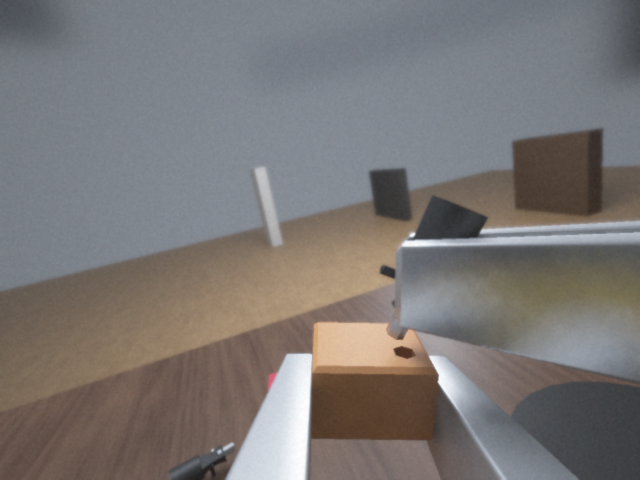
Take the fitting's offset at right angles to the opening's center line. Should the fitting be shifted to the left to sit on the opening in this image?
No

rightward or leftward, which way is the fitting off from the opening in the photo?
leftward

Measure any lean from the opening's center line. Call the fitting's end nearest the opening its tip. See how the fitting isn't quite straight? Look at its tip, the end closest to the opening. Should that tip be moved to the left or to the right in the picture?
Right
